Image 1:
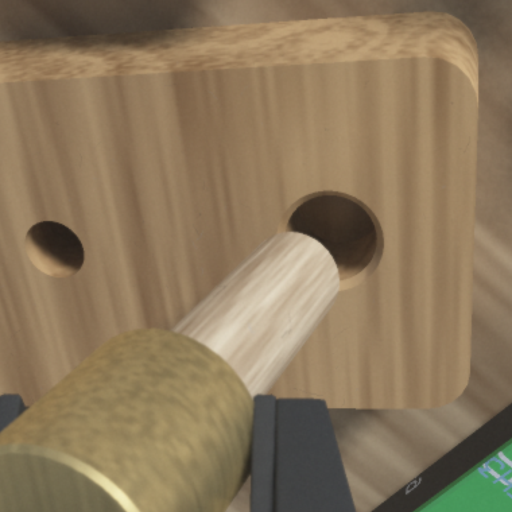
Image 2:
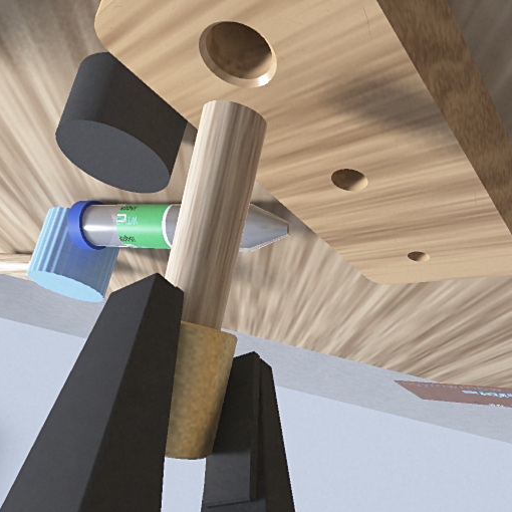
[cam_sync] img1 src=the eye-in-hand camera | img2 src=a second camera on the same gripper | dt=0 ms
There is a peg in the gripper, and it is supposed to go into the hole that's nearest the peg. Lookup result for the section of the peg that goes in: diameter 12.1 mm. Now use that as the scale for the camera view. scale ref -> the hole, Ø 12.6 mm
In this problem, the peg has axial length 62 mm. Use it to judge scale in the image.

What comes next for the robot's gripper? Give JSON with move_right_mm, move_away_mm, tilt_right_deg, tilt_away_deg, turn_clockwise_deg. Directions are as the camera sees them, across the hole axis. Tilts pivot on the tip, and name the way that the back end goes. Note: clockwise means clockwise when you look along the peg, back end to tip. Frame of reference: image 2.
{"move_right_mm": -2.6, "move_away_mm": -2.1, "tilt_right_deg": -3, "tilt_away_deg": -12, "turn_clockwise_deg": 0}

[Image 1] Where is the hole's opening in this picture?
[329, 242]

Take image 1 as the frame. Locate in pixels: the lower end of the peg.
[293, 278]

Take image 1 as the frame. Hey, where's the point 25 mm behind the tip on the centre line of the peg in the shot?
[222, 359]

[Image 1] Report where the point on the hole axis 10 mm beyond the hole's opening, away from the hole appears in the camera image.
[320, 277]

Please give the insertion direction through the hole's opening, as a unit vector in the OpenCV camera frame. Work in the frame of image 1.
[0.16, -0.64, 0.75]

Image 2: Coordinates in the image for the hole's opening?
[237, 56]

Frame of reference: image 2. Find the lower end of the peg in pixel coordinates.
[235, 118]

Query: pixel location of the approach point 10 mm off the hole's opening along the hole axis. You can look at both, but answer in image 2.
[224, 103]

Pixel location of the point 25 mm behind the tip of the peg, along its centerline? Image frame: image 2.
[205, 251]

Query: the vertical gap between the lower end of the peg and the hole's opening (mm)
10.6

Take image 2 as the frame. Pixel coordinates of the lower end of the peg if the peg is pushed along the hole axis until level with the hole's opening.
[248, 70]

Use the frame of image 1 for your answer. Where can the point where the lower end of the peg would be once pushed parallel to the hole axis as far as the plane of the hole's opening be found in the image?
[305, 241]
